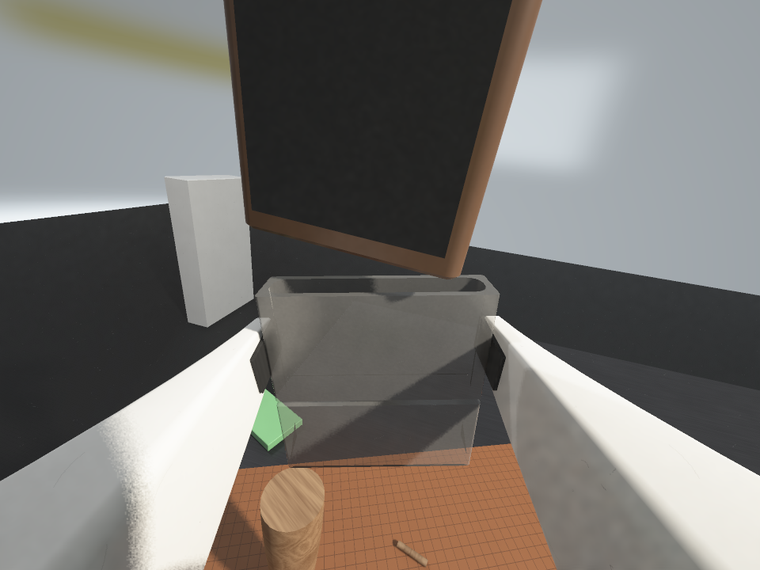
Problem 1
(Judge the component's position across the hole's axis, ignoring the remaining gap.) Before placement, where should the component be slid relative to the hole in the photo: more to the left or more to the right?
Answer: It should be slid more to the right.
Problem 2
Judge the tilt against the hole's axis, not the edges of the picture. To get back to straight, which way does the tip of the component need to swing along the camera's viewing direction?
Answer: Toward the camera
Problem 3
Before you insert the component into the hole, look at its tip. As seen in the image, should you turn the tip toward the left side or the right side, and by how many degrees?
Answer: The right side, 7 degrees
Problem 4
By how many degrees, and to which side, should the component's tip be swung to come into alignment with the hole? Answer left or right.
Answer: 7 degrees, right
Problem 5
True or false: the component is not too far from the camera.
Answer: True
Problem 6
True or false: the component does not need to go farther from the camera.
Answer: False
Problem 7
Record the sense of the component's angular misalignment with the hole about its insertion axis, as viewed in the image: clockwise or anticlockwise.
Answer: clockwise
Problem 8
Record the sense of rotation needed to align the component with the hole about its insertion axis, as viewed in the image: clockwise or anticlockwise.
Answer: anticlockwise
